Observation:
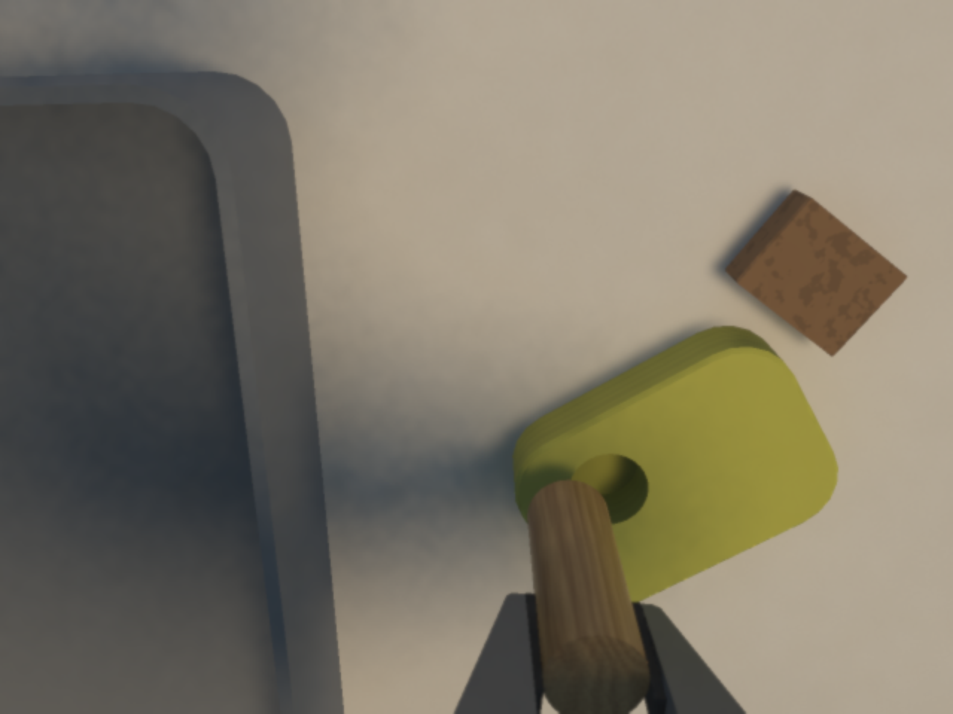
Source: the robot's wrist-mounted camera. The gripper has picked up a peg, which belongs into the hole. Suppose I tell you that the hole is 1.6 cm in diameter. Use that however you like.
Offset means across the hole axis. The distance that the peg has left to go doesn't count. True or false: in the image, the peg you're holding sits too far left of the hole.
True
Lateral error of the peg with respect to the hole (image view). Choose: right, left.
Left
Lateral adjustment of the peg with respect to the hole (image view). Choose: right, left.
Right
